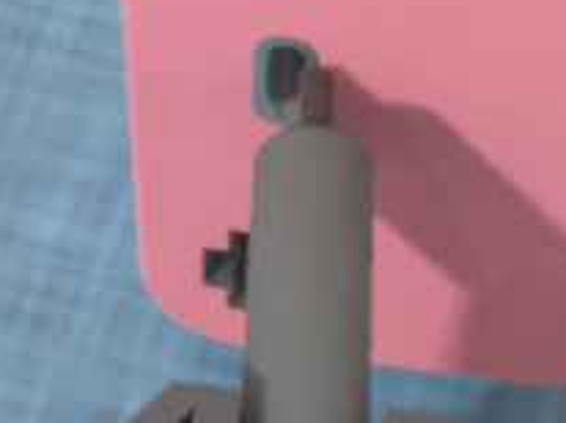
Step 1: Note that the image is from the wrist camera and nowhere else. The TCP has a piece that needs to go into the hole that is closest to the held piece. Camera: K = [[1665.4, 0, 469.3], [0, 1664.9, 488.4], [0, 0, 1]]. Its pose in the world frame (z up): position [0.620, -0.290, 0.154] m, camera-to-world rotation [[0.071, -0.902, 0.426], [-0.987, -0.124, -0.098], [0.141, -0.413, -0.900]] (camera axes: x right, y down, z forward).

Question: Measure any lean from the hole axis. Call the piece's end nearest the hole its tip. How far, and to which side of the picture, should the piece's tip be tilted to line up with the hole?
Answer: 5° to the right
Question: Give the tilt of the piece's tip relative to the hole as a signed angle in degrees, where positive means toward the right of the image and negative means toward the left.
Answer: -5°
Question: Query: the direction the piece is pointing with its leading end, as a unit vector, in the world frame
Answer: [1.00, 0.08, 0.00]
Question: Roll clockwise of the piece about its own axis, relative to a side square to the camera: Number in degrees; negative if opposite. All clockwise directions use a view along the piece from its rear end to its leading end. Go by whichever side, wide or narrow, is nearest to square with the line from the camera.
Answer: 2
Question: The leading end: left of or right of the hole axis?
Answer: Right
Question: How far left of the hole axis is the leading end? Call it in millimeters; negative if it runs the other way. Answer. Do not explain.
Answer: -2.4
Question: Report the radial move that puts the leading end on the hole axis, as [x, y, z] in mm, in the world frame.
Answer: [0.0, 2.4, 0.0]
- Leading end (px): x=314, y=100
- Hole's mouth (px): x=285, y=83
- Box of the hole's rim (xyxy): [264, 44, 306, 119]
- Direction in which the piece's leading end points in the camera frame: [-0.01, -0.91, 0.41]
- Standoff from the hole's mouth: 1.2 mm
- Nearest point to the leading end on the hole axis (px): x=283, y=96
